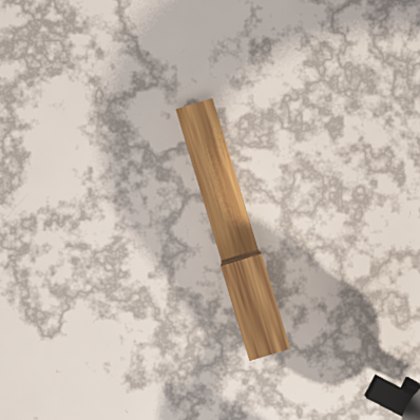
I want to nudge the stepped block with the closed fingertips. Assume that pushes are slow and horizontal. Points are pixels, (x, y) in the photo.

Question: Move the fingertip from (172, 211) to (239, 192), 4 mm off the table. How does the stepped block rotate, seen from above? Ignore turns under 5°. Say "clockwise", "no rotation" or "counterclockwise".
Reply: clockwise
